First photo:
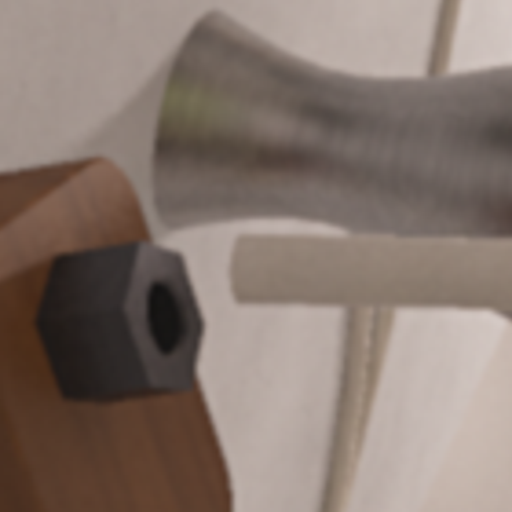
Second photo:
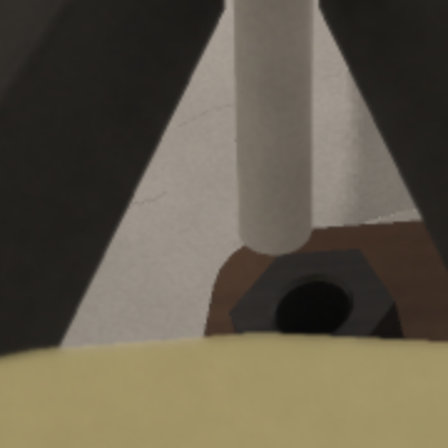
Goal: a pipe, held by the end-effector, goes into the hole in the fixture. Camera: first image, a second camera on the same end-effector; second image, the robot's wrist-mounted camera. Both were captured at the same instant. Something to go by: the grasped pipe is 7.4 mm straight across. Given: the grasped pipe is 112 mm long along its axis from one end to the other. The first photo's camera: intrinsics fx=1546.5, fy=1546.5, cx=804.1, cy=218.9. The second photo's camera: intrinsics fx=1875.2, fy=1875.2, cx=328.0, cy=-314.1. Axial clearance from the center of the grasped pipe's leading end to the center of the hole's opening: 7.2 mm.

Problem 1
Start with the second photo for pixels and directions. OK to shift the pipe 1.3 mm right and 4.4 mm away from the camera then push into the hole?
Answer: No. That move goes the wrong way. Swing the pipe's rear end 12° left, pivoting on its leading end. Shift the pipe 1.3 mm right and 4.4 mm toward the camera. Then slide it straight in.
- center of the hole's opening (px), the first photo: [167, 317]
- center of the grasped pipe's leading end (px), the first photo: [241, 268]
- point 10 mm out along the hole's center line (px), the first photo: [261, 302]
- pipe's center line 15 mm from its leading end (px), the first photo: [387, 272]
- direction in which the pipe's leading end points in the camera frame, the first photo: [-1.00, -0.03, -0.04]
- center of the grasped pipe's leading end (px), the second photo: [274, 227]
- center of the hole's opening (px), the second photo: [311, 307]
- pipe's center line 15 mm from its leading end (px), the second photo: [274, 110]
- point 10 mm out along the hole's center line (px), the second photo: [290, 233]
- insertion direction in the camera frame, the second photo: [0.20, 0.86, 0.46]
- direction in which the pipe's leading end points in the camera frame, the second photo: [-0.01, 0.89, 0.46]
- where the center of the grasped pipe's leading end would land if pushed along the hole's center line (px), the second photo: [289, 279]
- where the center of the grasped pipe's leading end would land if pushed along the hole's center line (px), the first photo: [173, 279]
